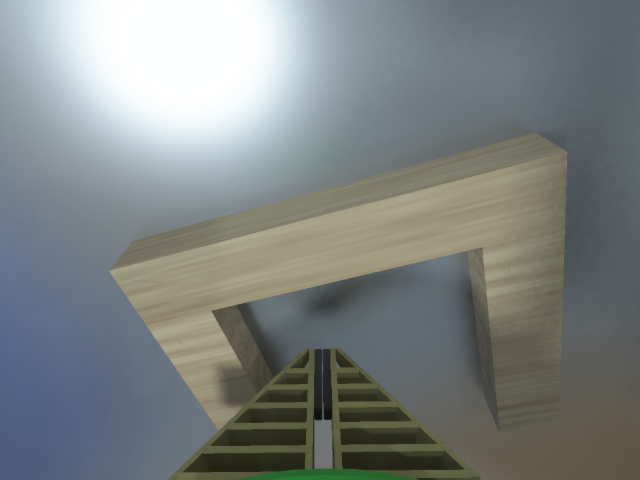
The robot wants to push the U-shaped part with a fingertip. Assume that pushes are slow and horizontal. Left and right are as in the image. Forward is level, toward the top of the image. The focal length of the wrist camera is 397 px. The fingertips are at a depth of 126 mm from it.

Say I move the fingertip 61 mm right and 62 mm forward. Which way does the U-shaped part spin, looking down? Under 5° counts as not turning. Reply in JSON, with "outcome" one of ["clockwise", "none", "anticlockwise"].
{"outcome": "none"}
